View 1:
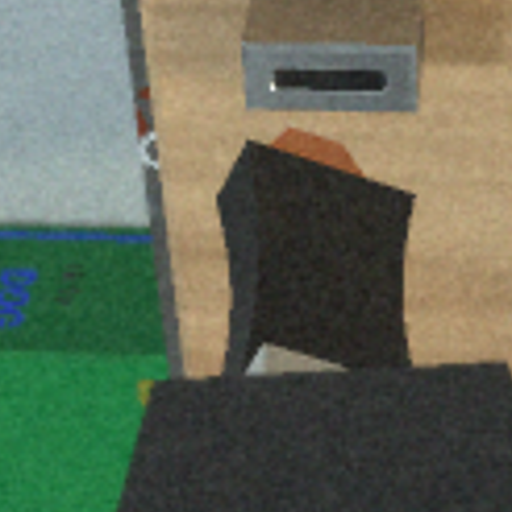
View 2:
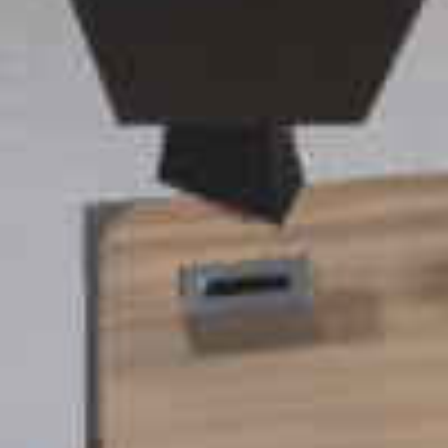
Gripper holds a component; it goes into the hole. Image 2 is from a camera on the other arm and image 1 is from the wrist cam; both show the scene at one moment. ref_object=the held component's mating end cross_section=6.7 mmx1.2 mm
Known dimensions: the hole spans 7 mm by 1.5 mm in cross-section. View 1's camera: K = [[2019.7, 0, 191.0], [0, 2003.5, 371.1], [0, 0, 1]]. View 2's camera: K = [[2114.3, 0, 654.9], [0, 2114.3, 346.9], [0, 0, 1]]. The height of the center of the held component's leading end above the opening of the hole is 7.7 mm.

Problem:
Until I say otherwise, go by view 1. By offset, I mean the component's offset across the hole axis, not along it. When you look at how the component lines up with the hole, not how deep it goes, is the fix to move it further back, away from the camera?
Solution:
Yes
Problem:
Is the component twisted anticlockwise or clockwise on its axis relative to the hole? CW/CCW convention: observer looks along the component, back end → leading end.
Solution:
clockwise
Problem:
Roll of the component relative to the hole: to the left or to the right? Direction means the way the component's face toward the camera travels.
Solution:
right
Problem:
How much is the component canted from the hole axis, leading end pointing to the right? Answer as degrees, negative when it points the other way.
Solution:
-7
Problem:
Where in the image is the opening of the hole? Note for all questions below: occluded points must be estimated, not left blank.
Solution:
[328, 82]
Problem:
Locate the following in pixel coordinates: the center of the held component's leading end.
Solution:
[314, 138]
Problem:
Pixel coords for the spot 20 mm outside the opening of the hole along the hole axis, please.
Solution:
[291, 300]
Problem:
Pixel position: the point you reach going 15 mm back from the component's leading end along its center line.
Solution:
[316, 318]
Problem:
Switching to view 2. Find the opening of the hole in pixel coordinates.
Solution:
[246, 284]
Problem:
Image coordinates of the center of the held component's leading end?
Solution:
[232, 215]
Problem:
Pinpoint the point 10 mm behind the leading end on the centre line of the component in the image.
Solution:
[228, 144]
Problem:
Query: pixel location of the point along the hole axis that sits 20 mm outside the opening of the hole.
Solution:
[209, 142]
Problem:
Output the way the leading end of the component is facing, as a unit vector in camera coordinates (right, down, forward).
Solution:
[-0.15, 0.47, 0.87]
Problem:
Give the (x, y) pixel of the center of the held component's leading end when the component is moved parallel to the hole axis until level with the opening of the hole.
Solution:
[245, 267]
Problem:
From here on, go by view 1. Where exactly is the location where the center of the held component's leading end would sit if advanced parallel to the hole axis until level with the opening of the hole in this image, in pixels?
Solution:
[328, 60]
